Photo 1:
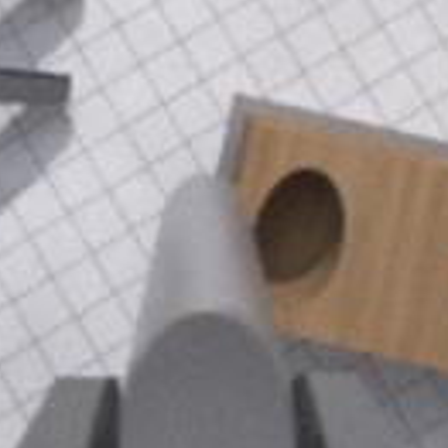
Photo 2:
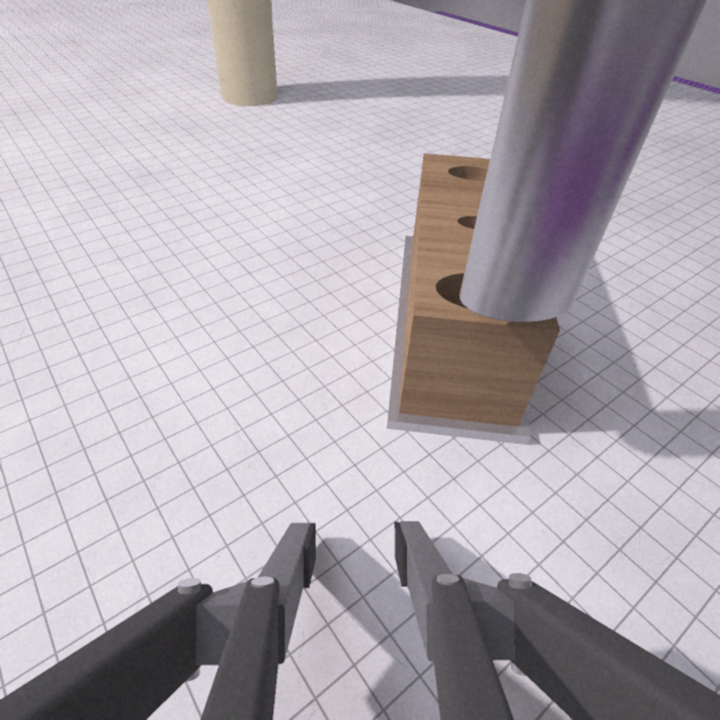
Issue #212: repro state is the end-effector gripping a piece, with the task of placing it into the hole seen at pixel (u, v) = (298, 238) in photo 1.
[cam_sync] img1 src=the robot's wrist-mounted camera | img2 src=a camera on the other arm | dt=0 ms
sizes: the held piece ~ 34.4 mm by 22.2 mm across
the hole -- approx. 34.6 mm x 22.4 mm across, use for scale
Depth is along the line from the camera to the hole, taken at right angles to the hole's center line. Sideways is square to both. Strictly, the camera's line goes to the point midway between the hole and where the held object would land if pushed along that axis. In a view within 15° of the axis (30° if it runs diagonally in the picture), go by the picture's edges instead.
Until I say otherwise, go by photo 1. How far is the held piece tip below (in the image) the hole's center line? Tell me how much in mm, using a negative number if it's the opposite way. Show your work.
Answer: Tip at [205, 246], hole at [298, 238]
Gap along the axis ≈ 14.6 mm
Pushed straight in, it lands at [205, 236]
Its miss has a component of 2.1 px toward the top of the picture
Scale that way ≈ 4.17 px/mm
Offset = 2.1 / 4.17 = 0.5 mm
Final answer: -0.5

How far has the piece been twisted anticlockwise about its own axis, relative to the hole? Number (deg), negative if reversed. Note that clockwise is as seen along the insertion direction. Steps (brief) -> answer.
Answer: Across its tip, its midline runs from [160, 247] to [249, 246]
Matched to the hole, that would run from [161, 236] to [248, 256]
So it's rolled about 14° anticlockwise
Final answer: +14
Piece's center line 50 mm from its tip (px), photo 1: [205, 292]
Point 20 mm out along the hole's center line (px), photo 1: [305, 252]
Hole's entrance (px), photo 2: [485, 291]
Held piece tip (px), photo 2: [516, 298]
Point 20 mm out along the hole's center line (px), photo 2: [498, 241]
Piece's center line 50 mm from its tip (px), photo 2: [574, 121]
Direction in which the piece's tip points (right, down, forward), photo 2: [-0.04, 0.70, 0.71]
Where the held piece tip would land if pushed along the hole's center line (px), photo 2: [504, 335]

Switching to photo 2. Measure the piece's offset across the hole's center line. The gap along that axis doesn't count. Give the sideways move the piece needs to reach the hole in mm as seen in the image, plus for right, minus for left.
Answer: -9.9 mm

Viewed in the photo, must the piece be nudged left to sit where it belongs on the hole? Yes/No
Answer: Yes
